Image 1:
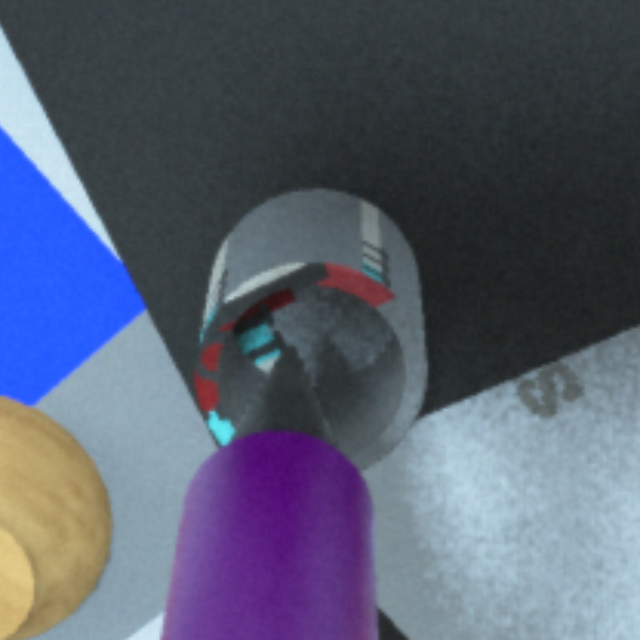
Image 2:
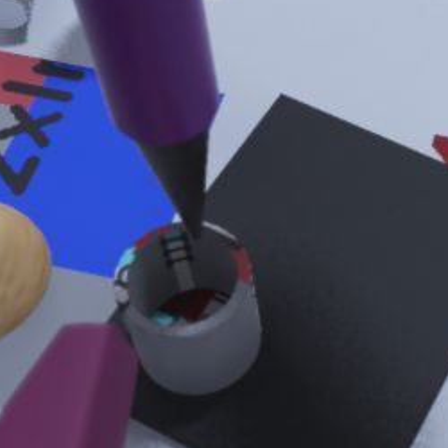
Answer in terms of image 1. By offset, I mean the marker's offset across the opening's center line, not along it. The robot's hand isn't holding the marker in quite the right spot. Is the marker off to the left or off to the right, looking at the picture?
It's off to the left.

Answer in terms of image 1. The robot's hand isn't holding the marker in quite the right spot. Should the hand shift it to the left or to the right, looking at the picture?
It should shift it to the right.

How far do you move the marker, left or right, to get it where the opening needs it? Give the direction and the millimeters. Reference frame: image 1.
2.5 mm right

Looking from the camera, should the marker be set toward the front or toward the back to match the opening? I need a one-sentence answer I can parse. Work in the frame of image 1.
It should be set toward the back.

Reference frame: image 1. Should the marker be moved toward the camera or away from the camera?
away from the camera
